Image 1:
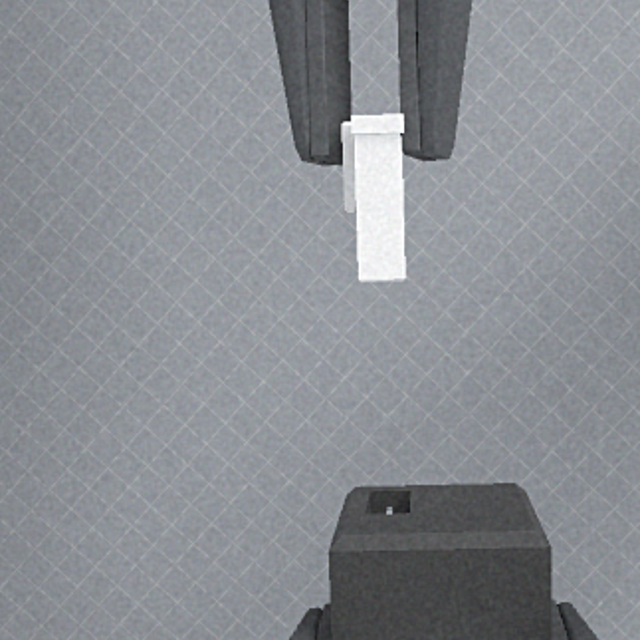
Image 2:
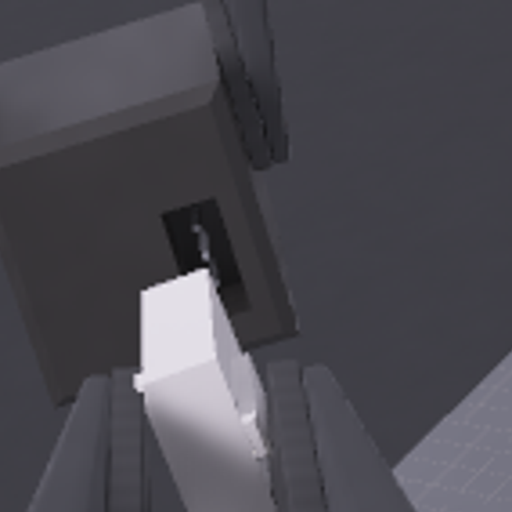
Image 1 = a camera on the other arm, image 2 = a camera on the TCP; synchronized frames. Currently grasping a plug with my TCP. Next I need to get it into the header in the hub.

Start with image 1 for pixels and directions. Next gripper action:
Turn the plug 4° clockwise, as seen from its tail end. Shift the plug 4.9 mm further from the camera. Then guide it straight in.
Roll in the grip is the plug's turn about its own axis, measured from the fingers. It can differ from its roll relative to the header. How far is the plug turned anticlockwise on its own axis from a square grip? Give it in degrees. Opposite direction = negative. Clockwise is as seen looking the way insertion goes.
18
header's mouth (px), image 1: (389, 501)
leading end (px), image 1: (381, 280)
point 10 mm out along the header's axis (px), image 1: (386, 427)
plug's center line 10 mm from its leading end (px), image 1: (378, 198)
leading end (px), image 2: (201, 343)
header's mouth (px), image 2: (206, 262)
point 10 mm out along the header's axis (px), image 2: (210, 302)
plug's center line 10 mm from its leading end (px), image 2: (205, 398)
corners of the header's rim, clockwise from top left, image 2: (159, 213), (215, 196), (252, 309), (196, 326)
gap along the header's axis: 29.4 mm
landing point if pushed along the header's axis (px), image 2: (191, 216)
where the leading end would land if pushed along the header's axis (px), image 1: (387, 511)
